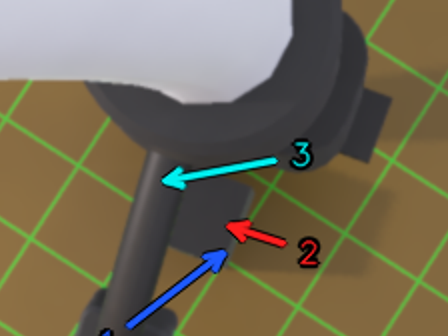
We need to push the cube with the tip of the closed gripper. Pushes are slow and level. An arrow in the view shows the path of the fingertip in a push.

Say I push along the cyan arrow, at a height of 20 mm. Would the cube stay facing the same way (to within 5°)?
No
